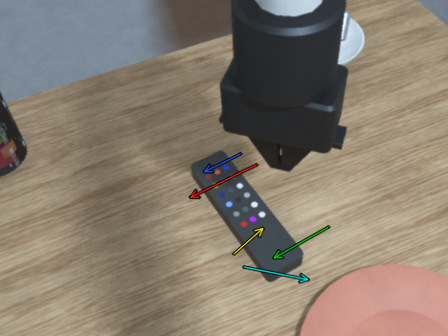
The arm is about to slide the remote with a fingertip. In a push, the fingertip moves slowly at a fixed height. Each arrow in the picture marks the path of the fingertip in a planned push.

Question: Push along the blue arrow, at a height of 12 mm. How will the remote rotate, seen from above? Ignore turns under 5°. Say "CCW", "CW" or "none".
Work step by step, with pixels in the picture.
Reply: The push goes from (240, 153) to (204, 171).
In the picture, it goes mostly left.
The center of mass is at (243, 211).
The push's line passes above the center of mass.
Pushing left, above the center of mass, turns it counterclockwise.
Answer: CCW
